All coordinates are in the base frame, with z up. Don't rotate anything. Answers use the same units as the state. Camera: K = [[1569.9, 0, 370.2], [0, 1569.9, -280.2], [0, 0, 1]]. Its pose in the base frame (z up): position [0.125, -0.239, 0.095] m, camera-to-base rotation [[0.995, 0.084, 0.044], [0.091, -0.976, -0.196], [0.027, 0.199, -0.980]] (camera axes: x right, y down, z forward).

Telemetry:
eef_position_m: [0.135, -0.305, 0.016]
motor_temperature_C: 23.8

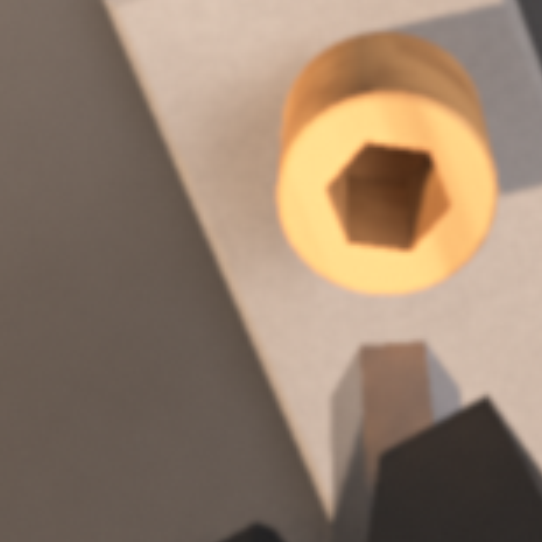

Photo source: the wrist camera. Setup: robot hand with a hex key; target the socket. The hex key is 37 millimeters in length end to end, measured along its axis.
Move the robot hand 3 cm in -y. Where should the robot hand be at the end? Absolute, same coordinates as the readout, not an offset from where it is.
[0.135, -0.335, 0.016]
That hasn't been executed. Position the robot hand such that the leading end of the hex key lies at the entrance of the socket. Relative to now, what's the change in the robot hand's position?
[-0.001, 0.009, -0.010]
